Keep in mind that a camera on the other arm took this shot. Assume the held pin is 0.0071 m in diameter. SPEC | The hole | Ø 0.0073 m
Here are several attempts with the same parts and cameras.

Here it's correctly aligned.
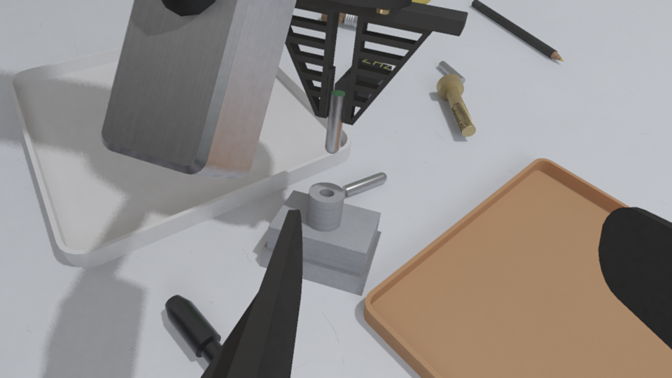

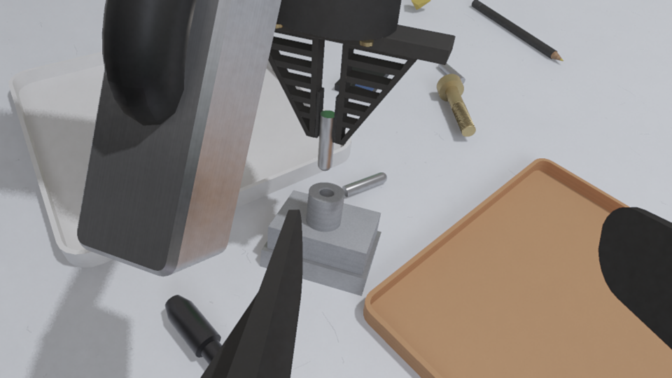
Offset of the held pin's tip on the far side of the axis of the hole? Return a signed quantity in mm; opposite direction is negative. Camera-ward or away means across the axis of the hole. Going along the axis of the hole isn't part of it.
-3.5
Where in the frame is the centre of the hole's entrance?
(326,192)
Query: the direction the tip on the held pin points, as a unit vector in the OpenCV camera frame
[-0.08, 0.78, 0.62]
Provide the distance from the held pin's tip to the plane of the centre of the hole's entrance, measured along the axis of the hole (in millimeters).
15.0 mm

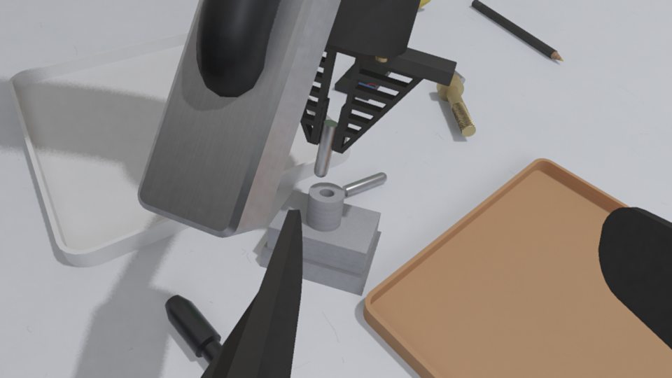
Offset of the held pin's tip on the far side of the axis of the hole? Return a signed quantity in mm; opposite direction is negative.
+3.5
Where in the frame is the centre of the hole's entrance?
(326,192)
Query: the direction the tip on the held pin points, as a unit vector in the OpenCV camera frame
[-0.20, 0.80, 0.56]
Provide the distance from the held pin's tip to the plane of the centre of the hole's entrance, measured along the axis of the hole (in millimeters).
6.5 mm
